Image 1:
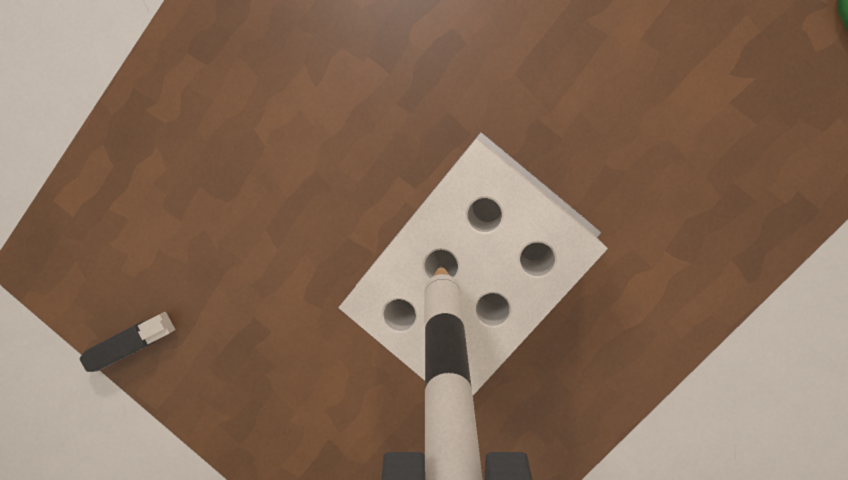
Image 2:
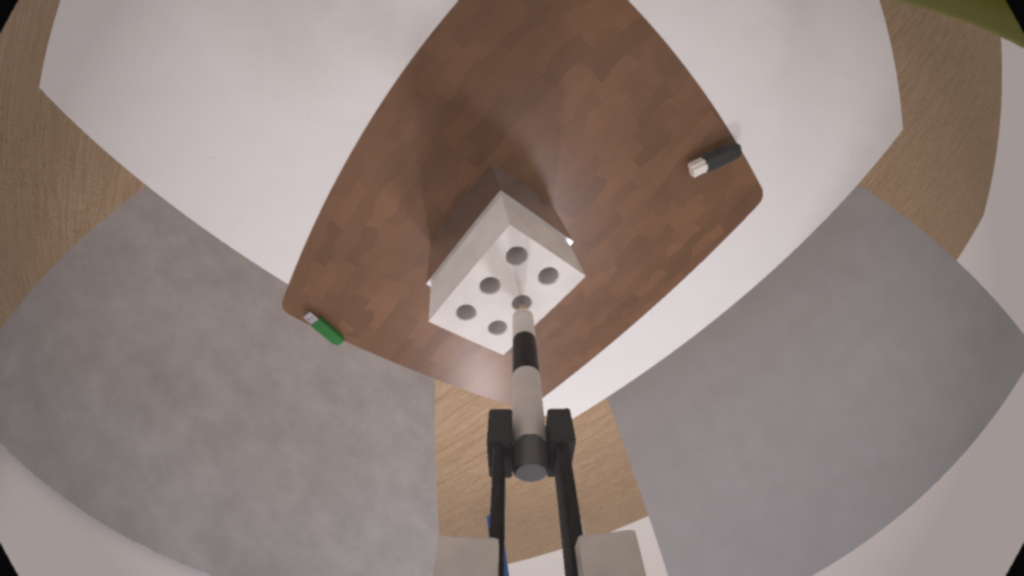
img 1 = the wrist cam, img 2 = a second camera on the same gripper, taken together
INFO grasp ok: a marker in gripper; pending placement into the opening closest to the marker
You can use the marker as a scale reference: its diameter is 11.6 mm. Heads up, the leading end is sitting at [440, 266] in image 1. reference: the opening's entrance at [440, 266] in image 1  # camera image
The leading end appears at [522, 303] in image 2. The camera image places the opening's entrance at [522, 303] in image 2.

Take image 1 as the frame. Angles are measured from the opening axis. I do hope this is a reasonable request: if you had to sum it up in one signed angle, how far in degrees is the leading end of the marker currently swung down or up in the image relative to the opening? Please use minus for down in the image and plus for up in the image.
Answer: +15°
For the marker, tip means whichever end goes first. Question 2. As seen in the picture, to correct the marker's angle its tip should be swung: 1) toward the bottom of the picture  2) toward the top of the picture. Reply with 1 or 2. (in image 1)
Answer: 1
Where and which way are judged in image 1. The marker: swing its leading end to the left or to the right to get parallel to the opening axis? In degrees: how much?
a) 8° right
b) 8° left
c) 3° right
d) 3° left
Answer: a
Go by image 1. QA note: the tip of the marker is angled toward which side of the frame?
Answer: Left
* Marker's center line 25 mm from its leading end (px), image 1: [443, 301]
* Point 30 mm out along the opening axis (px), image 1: [430, 284]
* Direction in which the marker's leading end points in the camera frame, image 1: [0.00, -0.39, 0.92]
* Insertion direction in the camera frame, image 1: [0.14, -0.14, 0.98]
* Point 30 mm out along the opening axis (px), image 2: [531, 339]
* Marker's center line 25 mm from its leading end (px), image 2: [523, 324]
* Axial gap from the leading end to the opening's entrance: 0 mm
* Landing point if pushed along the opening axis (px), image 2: [521, 303]
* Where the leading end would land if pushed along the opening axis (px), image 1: [441, 266]
